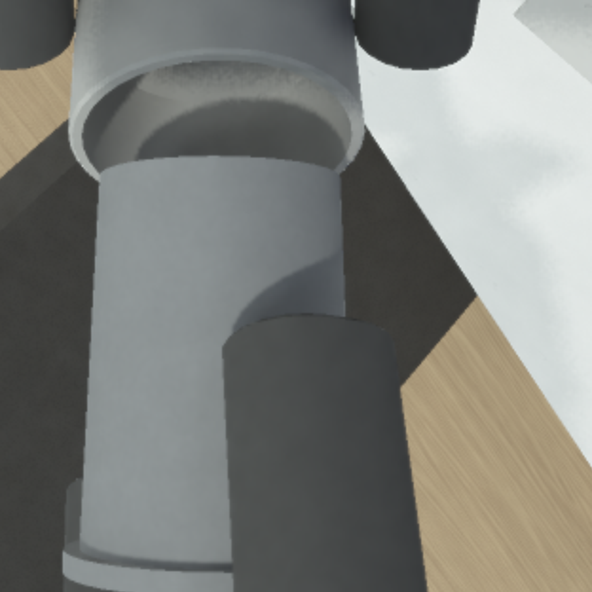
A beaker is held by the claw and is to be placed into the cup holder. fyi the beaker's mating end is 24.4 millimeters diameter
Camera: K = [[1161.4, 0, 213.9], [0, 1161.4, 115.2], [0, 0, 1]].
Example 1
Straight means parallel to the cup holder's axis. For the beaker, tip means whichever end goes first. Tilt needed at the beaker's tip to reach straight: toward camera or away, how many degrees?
Away, 22°
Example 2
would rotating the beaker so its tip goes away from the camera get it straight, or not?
yes
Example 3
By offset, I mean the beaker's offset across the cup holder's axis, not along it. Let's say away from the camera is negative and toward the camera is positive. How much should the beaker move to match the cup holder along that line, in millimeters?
-1.2 mm
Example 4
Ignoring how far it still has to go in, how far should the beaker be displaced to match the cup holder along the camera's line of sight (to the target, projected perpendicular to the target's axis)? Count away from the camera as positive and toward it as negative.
+1.2 mm
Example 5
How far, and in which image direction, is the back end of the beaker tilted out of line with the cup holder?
2° to the left
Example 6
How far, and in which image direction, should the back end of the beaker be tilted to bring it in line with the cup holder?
2° to the right
